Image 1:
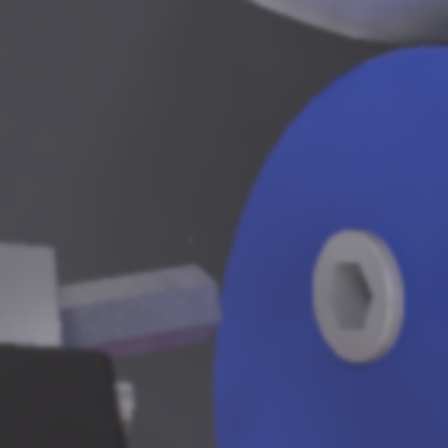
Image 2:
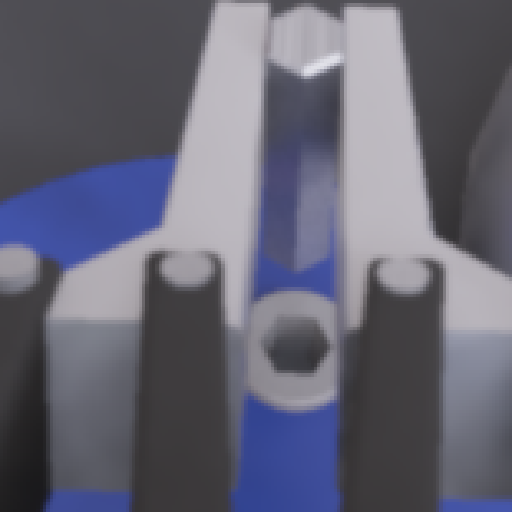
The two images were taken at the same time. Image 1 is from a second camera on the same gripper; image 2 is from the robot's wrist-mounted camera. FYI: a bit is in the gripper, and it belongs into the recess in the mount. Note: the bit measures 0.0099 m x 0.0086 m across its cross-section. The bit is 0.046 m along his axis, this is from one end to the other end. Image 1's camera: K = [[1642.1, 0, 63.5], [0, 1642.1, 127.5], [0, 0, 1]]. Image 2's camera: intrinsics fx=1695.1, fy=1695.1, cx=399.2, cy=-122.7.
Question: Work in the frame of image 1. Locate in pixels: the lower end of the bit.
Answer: (204, 301)
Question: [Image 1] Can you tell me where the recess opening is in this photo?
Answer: (349, 296)
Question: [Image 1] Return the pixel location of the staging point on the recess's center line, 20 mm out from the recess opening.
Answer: (220, 303)
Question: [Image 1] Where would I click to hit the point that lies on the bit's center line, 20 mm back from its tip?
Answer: (69, 325)
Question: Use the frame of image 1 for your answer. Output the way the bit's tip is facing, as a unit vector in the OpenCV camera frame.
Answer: [0.88, -0.10, 0.47]
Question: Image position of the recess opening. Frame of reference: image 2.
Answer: (295, 344)
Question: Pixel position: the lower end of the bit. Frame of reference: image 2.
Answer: (296, 241)
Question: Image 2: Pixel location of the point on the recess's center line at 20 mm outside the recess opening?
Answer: (310, 267)
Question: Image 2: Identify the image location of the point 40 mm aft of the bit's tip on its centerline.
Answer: (303, 68)
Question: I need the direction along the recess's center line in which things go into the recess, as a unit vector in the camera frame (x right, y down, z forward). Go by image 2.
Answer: [-0.14, 0.70, 0.70]
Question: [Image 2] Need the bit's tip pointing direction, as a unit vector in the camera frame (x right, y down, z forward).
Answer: [-0.07, 0.65, 0.76]
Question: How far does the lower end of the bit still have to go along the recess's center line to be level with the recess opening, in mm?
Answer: 19.7 mm
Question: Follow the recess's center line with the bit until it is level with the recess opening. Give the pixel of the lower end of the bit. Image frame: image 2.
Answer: (283, 317)
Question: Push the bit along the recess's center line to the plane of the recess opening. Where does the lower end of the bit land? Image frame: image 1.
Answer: (329, 294)
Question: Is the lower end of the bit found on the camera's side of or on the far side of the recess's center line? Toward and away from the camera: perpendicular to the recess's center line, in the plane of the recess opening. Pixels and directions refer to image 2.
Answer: far side
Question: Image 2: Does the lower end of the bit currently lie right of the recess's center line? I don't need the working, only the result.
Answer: no
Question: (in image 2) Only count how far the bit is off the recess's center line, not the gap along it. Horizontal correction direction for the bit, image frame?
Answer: right
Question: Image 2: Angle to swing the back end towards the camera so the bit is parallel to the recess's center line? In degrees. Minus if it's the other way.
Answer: -4
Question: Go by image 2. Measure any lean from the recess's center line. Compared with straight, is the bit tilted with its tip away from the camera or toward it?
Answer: It's tilted with its tip away from the camera.
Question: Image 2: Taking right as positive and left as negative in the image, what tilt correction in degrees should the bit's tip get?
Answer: -4°
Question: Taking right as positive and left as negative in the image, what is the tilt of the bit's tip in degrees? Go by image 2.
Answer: 4°
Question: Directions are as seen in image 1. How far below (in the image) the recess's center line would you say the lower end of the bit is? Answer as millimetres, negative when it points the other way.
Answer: -0.4
